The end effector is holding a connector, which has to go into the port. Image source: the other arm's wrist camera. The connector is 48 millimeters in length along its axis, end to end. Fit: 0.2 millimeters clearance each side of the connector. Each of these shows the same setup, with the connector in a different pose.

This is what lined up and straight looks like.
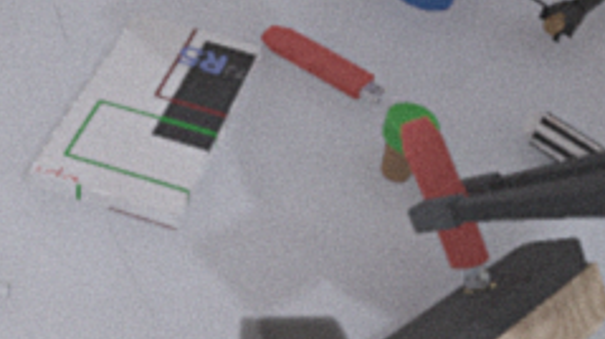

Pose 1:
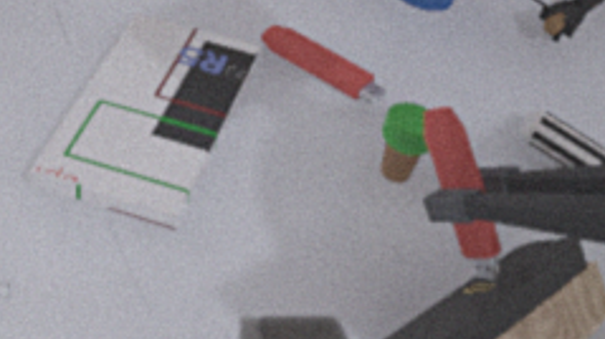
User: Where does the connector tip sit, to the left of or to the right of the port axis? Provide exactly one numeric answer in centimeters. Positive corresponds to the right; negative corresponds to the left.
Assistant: +0.3
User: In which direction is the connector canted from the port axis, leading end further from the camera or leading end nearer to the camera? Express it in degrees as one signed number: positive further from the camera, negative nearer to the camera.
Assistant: +4.9
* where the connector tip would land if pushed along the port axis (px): [490, 281]

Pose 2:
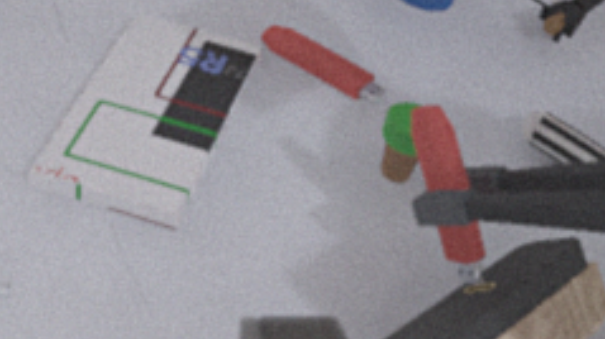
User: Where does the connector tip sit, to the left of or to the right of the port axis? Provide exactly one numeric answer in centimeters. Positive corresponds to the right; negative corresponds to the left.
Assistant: -0.1
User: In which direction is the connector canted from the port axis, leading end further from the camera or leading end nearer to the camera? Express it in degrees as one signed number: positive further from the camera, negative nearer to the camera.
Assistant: +6.9
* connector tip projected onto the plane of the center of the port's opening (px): [476, 294]

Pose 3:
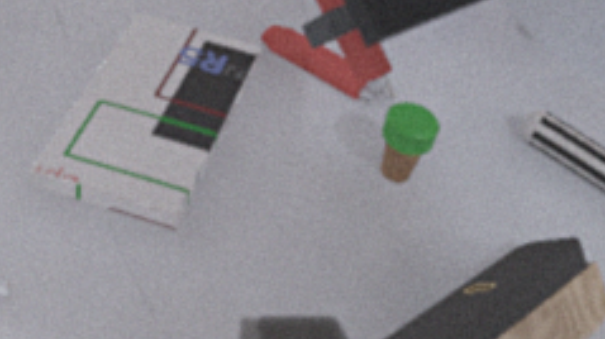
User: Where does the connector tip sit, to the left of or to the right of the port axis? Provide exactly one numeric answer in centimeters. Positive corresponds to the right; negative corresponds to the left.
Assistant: -0.4
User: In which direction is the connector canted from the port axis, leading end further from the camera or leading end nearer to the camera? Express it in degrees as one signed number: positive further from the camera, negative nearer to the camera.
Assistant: +0.7
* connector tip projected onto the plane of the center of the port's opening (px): [461, 284]

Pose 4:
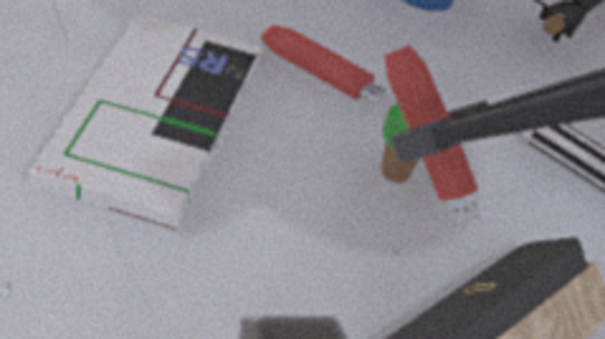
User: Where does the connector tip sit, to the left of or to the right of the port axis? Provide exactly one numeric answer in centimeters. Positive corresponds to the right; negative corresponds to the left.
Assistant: +0.4
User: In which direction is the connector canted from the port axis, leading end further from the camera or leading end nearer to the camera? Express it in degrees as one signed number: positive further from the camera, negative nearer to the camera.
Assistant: -0.1
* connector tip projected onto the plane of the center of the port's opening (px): [493, 285]

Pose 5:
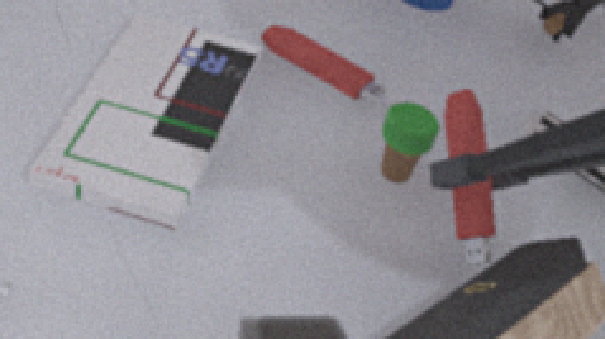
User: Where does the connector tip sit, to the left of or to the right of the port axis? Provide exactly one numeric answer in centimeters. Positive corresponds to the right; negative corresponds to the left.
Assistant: +0.2
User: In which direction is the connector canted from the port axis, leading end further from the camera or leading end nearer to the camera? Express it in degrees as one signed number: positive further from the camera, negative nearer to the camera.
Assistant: -18.1
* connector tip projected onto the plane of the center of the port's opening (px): [484, 281]

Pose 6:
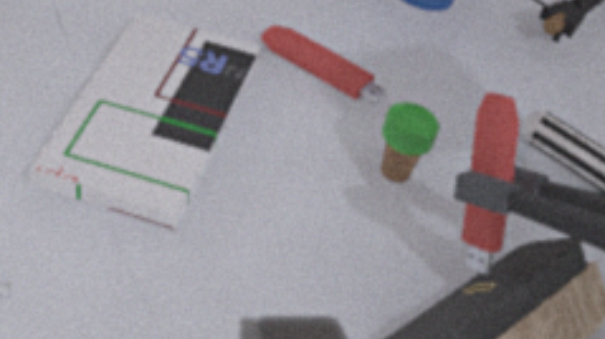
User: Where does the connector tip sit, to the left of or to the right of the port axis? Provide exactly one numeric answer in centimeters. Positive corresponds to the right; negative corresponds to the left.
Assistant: +0.1
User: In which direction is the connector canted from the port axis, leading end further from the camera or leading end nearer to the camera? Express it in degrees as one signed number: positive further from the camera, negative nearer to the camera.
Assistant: +7.6
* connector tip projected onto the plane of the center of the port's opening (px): [483, 283]

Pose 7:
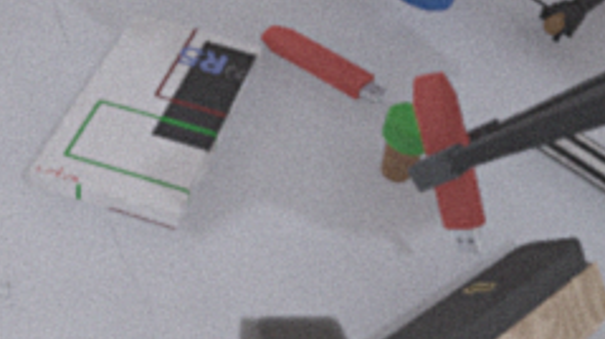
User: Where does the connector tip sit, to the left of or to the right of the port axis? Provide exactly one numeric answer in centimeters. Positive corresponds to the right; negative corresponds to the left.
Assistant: +0.1
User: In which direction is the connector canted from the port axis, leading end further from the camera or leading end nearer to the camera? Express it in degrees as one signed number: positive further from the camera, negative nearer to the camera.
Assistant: +3.1
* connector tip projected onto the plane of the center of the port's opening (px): [483, 287]
